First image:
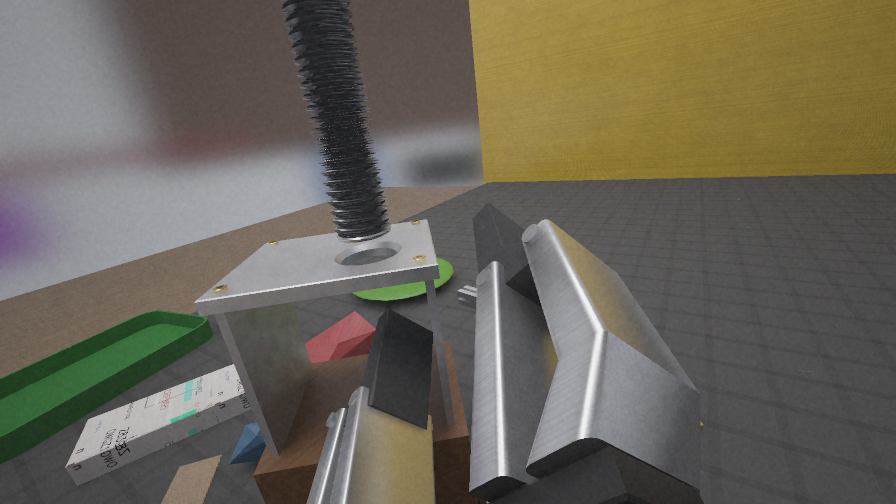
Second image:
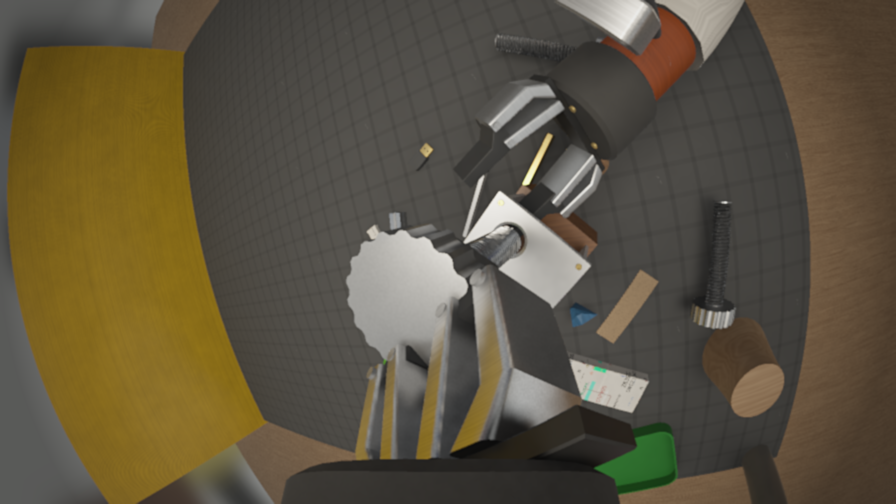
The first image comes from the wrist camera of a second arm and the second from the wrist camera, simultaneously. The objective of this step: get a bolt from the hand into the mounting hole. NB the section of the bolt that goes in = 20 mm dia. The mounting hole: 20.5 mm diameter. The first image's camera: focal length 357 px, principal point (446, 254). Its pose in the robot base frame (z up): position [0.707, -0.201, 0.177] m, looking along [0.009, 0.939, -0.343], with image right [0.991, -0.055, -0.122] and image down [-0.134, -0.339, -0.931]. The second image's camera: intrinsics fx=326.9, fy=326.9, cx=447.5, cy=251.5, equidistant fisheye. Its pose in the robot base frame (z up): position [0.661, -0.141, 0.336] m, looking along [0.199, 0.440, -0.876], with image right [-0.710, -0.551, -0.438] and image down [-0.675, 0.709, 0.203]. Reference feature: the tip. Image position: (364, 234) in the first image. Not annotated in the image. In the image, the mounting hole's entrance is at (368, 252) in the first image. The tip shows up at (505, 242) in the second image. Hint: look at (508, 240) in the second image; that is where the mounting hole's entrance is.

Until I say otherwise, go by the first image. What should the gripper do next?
It's lined up and straight, so slide it straight in.
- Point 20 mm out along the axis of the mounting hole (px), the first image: (357, 198)
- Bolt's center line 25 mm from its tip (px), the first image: (349, 163)
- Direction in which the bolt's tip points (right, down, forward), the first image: [0.12, 0.93, 0.34]
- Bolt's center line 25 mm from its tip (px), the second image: (493, 250)
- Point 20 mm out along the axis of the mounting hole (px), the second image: (499, 246)
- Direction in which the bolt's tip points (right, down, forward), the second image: [0.44, -0.20, 0.88]
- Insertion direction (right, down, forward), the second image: [0.44, -0.20, 0.88]
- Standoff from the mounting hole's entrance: 7.0 mm
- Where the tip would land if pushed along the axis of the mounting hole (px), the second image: (508, 240)
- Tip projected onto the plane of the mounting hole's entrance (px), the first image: (368, 252)
